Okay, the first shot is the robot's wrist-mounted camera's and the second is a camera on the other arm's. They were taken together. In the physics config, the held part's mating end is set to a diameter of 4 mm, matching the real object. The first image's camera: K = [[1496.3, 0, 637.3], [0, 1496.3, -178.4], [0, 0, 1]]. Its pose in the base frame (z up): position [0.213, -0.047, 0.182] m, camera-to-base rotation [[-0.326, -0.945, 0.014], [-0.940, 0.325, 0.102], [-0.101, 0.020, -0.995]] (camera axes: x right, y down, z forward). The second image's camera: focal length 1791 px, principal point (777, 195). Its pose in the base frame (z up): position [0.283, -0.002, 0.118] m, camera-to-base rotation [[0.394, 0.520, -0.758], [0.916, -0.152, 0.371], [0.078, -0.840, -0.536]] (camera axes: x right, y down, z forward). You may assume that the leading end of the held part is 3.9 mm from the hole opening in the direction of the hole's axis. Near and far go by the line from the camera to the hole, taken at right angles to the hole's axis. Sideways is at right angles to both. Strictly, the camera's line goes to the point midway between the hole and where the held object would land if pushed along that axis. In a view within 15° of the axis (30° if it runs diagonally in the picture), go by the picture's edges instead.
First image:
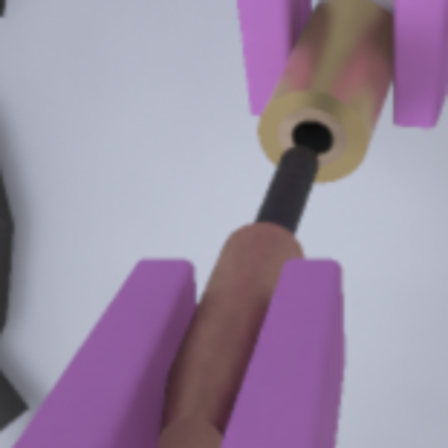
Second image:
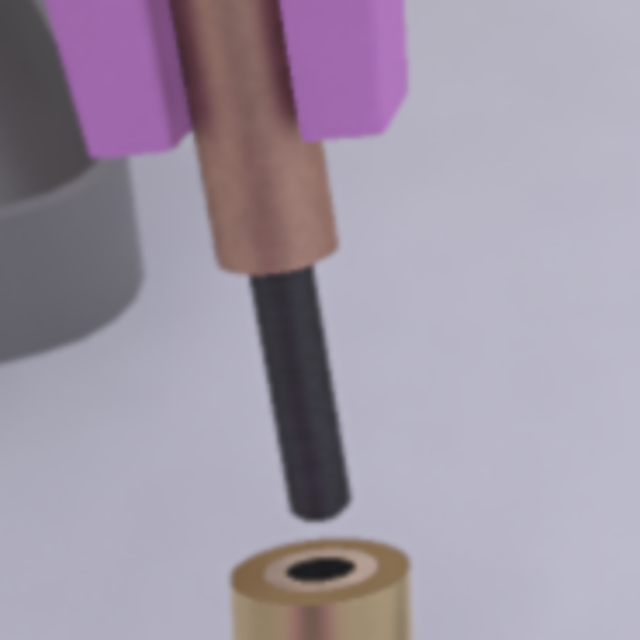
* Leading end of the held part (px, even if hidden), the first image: (300, 160)
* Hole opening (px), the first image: (312, 137)
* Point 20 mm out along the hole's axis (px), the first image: (257, 267)
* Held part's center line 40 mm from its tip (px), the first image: (201, 420)
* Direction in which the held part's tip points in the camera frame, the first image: [-0.03, -0.27, 0.96]
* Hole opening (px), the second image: (321, 570)
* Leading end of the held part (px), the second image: (322, 512)
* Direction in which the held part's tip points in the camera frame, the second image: [0.07, 0.95, 0.32]
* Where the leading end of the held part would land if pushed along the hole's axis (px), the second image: (324, 569)
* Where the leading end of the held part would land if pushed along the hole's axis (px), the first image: (310, 137)
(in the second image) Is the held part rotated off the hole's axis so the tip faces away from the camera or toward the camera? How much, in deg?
Away, 7 deg
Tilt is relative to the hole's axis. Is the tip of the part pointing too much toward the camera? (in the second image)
No
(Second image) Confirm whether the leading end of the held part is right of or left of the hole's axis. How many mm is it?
Right, 0.2 mm
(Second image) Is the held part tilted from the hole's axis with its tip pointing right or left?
Right
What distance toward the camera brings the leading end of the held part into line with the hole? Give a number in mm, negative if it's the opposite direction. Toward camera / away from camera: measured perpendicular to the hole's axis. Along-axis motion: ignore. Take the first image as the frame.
+0.1
